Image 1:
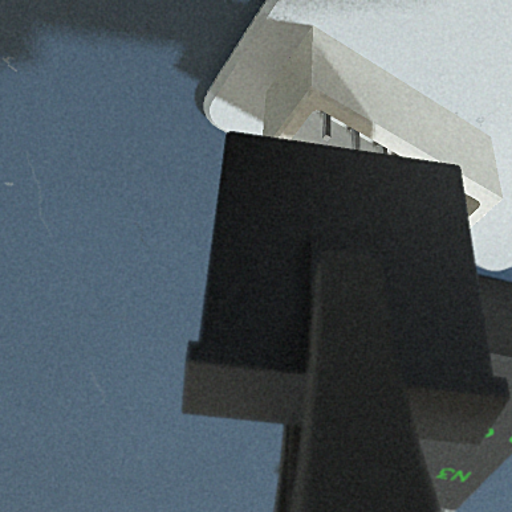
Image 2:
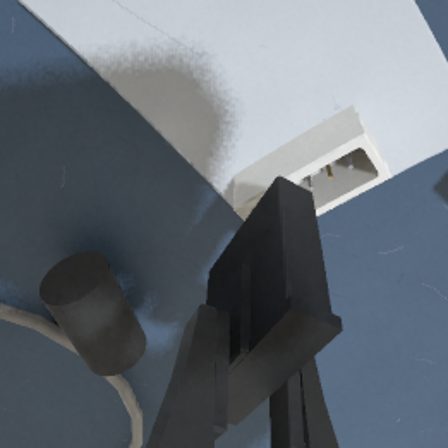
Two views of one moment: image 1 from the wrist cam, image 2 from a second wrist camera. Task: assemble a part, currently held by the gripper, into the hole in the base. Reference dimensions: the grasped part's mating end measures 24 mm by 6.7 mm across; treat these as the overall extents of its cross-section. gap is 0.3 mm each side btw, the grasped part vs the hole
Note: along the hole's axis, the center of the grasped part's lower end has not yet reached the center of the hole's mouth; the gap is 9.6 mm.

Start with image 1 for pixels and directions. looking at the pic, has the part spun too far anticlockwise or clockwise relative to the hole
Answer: anticlockwise
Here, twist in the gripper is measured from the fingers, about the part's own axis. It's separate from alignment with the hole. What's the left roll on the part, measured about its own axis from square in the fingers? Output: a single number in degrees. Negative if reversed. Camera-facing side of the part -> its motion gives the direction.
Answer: 0
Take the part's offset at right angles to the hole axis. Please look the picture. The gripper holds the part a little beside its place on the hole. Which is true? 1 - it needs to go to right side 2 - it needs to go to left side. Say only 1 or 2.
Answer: 1
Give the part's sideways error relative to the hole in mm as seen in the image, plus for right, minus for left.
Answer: -5 mm
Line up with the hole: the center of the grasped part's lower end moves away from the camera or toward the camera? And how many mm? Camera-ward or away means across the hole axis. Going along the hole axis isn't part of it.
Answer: away, 9 mm
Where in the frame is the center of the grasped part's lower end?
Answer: (340, 172)
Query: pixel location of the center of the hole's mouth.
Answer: (385, 178)
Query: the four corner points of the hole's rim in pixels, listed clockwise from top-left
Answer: (315, 107), (483, 203), (444, 239), (281, 152)
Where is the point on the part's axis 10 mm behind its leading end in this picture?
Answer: (340, 240)
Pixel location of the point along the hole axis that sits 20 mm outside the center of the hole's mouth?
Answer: (393, 304)
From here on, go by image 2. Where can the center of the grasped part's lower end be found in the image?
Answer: (257, 234)
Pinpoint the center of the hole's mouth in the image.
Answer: (312, 192)
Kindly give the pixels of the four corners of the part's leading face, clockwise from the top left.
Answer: (278, 173), (314, 192), (239, 285), (207, 272)
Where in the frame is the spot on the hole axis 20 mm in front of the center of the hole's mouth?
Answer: (324, 266)
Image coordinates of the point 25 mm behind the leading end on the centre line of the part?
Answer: (258, 351)
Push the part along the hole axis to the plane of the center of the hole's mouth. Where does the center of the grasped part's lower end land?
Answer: (256, 202)
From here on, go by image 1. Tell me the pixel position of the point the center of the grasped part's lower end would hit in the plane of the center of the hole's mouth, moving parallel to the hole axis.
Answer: (339, 116)
